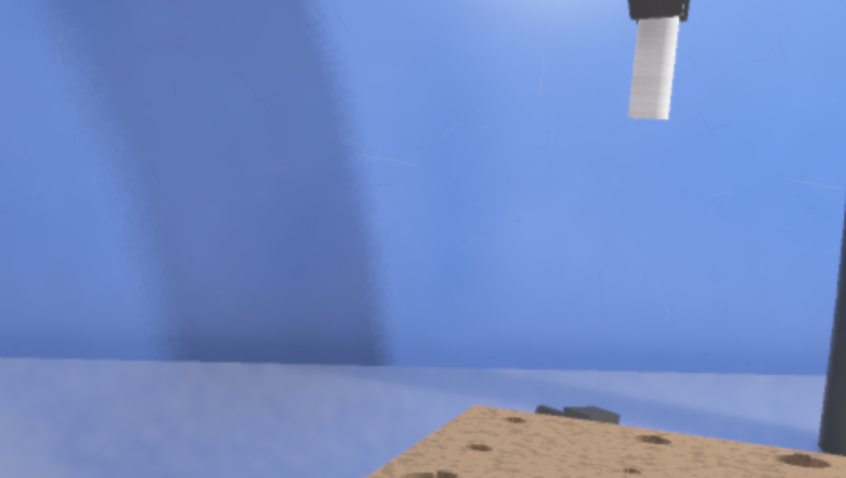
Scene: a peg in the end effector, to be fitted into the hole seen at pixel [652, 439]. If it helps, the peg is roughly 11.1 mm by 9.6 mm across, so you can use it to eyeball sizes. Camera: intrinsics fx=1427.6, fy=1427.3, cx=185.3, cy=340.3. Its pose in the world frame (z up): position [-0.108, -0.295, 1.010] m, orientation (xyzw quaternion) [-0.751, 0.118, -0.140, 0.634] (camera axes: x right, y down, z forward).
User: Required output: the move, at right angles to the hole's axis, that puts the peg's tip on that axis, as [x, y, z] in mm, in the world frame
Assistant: [16.4, 4.2, 0.0]

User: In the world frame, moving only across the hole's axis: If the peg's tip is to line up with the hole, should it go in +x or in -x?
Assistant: +x

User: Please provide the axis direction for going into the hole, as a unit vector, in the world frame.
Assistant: [0.00, 0.00, -1.00]

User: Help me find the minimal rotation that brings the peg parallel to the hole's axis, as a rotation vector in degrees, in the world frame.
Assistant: [0, 0, 0]

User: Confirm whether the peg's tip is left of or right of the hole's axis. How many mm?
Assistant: 10.0 mm left

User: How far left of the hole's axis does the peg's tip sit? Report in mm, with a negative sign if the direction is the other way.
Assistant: 10.0

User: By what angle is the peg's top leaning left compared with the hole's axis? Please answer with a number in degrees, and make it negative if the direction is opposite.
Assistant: 0

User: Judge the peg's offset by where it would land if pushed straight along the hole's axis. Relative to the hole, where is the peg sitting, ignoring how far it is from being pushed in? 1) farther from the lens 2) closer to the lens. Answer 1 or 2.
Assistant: 2

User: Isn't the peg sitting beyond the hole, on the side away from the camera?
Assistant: No

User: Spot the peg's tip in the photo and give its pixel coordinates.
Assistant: x=647, y=118

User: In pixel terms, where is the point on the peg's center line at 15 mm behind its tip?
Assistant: x=654, y=57

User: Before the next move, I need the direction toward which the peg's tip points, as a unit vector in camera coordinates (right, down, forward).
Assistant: [-0.06, 0.99, 0.16]

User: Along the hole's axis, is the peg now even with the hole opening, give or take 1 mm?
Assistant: no

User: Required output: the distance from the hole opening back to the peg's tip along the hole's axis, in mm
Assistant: 84.5

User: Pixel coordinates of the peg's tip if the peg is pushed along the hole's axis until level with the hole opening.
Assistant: x=611, y=445
